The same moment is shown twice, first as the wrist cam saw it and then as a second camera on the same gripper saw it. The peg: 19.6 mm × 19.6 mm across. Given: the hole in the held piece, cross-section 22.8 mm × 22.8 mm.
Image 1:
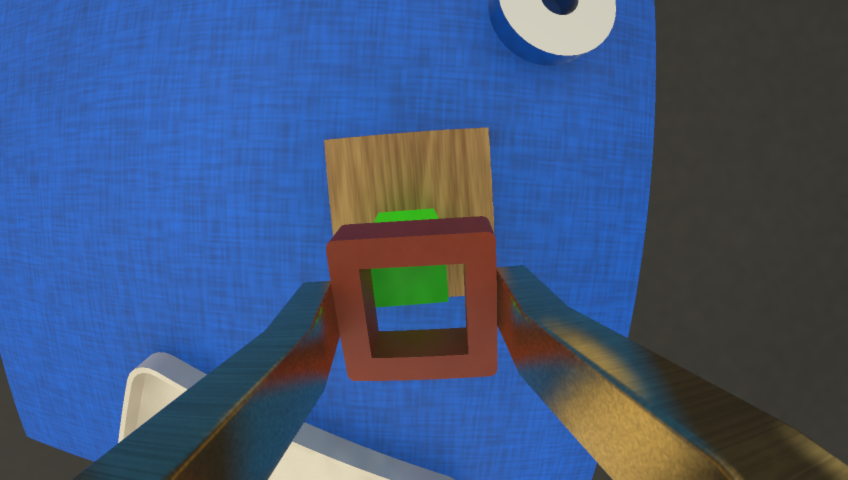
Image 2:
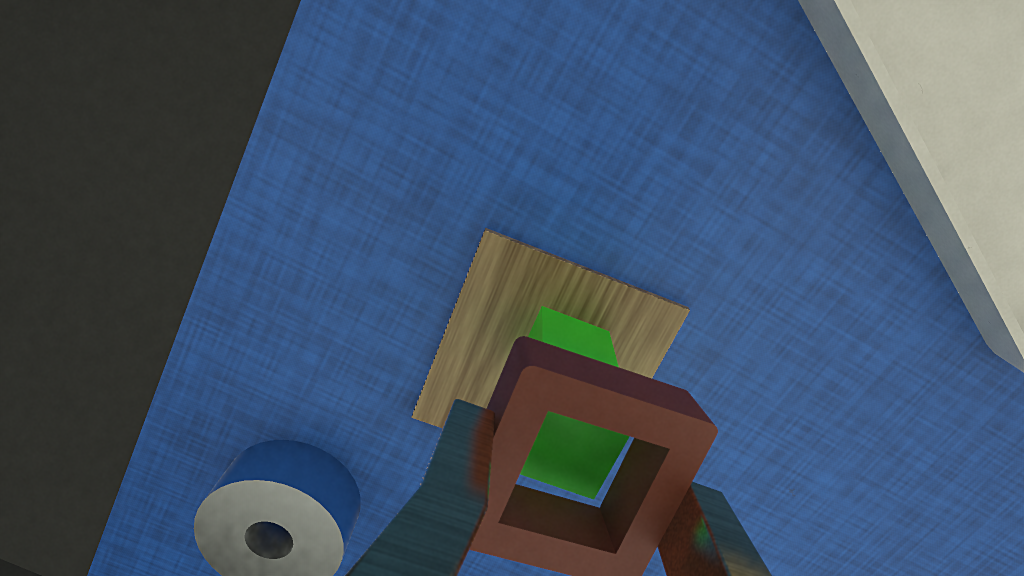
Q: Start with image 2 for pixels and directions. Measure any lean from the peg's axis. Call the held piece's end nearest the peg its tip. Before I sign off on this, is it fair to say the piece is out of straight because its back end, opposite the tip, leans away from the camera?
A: No
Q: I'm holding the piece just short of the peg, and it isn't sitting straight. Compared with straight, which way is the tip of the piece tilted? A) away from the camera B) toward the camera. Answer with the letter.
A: A
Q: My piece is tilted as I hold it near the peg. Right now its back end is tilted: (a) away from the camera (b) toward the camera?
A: b
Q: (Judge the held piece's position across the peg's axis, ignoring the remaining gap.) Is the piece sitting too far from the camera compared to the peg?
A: No
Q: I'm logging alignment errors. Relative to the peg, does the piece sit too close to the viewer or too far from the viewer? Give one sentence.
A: It sits too close to the viewer.
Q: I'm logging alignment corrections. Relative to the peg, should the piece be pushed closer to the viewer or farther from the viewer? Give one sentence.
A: It should be pushed farther from the viewer.
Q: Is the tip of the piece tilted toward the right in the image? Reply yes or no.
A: no
